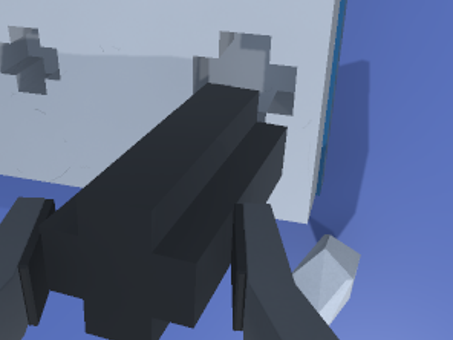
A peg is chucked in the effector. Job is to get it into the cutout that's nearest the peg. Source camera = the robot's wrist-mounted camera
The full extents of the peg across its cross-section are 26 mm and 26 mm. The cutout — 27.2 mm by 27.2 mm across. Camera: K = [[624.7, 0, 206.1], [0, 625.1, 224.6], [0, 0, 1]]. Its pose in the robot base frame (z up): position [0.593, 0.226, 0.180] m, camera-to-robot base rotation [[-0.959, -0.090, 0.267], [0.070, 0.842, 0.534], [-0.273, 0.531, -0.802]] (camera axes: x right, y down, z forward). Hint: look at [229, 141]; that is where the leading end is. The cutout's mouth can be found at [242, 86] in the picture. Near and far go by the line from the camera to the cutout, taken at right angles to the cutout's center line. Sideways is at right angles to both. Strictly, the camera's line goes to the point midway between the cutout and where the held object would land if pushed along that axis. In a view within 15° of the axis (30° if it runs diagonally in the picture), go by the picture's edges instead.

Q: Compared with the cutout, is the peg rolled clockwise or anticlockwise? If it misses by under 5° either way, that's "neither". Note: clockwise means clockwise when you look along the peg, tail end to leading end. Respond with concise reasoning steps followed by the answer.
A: Across its leading end, its midline runs from [176, 132] to [284, 151]
Matched to the cutout, that would run from [176, 133] to [284, 150]
So it's rolled about 1° clockwise
So: neither

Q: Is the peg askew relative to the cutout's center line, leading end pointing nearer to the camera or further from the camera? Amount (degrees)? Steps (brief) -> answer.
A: If it were straight, the peg would be seen about 29° from end-on
It's seen about 28° from end-on
Its tail end leans 29 - 28 = 1° nearer to the camera, so its leading end points further from the camera
So: 1° further

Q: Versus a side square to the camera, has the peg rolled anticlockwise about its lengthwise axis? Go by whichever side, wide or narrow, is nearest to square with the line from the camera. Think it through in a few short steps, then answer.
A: Across its leading end, its midline runs from [176, 132] to [284, 151]
Square to the camera, that would run from [185, 104] to [272, 178]
So it's rolled about 33° anticlockwise
So: Yes

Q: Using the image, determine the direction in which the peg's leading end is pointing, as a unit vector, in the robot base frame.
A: [-0.06, 0.07, -1.00]

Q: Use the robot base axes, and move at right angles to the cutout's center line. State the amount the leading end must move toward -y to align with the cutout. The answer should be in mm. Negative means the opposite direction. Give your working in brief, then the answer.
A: Move to the right ≈ -4.2 mm, along [-0.85, 0.52, 0.00]
Move further from the camera ≈ -2.2 mm, along [0.52, 0.85, 0.00]
y: -4.2 × 0.52 + -2.2 × 0.85 = -4.1 mm
So: +4.1

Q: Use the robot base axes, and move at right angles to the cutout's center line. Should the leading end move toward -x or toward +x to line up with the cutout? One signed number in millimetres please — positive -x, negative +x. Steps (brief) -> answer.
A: Move to the right ≈ -4.2 mm, along [-0.85, 0.52, 0.00]
Move further from the camera ≈ -2.2 mm, along [0.52, 0.85, 0.00]
x: -4.2 × -0.85 + -2.2 × 0.52 = 2.4 mm
So: -2.4

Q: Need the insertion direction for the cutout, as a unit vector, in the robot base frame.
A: [0.00, 0.00, -1.00]

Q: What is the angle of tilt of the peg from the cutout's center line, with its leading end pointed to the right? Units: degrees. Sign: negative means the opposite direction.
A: +5

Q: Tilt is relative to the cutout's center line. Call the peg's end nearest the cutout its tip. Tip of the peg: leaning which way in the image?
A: Right

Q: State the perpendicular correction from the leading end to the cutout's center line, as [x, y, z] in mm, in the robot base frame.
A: [2.5, -4.1, 0.0]

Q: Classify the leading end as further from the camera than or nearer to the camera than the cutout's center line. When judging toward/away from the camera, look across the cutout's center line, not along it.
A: Further

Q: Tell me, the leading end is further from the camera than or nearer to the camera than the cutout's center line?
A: Further
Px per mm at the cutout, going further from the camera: 3.6
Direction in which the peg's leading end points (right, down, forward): [0.33, -0.47, 0.82]
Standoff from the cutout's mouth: 24.9 mm
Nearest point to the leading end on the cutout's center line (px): [217, 124]
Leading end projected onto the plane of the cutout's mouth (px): [252, 101]
